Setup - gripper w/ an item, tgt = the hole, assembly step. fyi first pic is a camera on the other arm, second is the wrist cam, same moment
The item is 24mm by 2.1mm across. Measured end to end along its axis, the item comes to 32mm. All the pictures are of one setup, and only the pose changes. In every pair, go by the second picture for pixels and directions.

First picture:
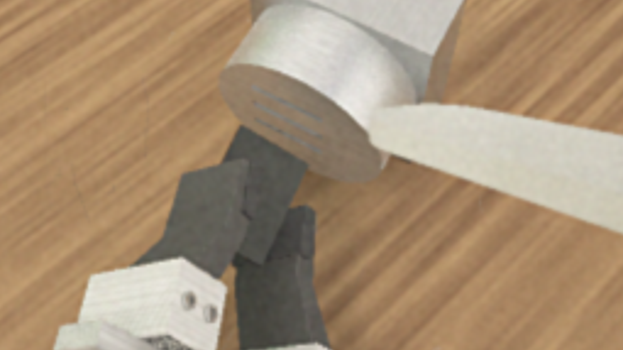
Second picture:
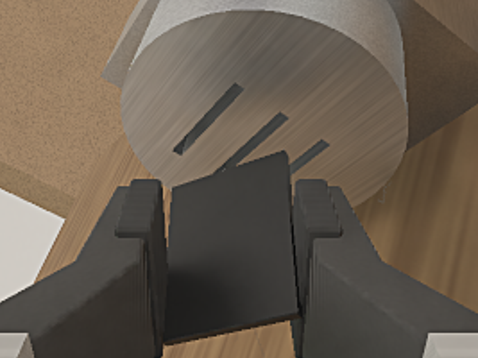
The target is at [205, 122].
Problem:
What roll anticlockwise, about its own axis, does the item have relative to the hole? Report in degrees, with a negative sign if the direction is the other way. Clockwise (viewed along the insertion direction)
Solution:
-29

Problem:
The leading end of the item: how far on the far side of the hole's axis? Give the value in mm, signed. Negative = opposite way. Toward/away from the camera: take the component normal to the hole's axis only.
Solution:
0.9

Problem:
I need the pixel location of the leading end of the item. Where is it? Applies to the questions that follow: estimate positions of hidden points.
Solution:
[228, 171]

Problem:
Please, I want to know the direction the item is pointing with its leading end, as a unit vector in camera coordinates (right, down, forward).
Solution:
[0.00, -0.80, 0.60]

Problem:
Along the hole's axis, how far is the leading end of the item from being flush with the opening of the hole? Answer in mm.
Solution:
10.6 mm

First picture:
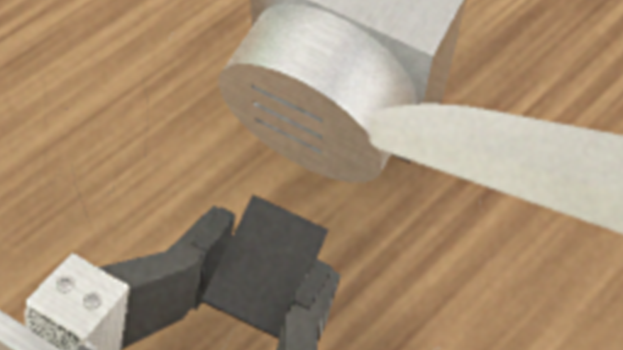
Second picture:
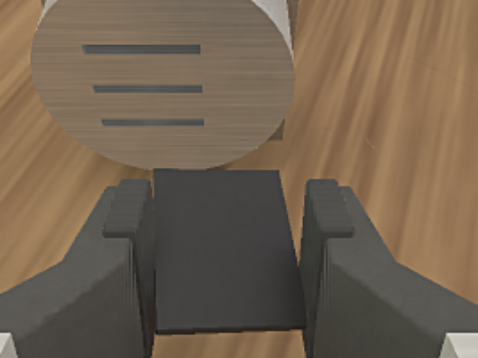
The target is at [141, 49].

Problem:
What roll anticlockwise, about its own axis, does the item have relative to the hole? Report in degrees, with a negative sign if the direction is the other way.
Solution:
-8

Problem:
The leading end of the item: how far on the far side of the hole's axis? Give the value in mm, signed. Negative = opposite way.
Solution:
6.3

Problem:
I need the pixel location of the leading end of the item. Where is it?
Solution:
[216, 172]

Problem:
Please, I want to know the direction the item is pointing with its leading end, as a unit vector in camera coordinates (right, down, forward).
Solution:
[-0.10, -0.79, 0.60]

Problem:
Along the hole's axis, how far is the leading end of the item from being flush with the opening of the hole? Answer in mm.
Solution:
25.7 mm
